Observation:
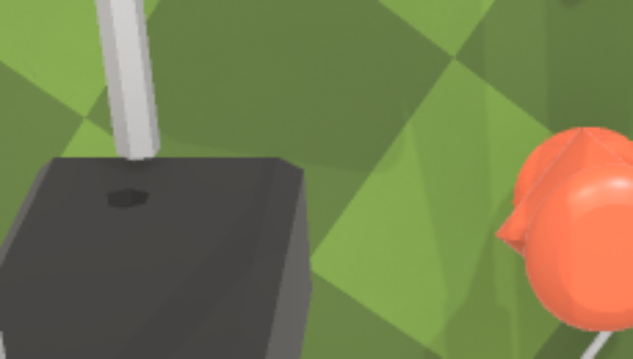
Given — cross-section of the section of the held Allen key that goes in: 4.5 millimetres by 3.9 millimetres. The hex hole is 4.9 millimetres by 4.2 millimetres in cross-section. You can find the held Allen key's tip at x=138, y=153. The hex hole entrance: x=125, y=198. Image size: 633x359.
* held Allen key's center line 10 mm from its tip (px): x=126, y=54
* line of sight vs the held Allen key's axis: 68 degrees
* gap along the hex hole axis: 1.5 mm
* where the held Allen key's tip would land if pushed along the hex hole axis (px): x=140, y=167
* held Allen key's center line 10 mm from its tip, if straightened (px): x=126, y=54
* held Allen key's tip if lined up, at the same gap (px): x=123, y=184
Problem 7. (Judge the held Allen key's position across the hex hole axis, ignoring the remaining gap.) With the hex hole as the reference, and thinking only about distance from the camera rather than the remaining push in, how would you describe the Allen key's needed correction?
Closer to the camera
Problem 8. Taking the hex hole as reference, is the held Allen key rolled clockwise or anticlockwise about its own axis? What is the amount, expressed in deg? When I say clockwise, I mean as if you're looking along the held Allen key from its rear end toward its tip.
Unclear from this view: somewhere between 21 degrees clockwise and 8 degrees anticlockwise. I'd look again from closer, or from another side.
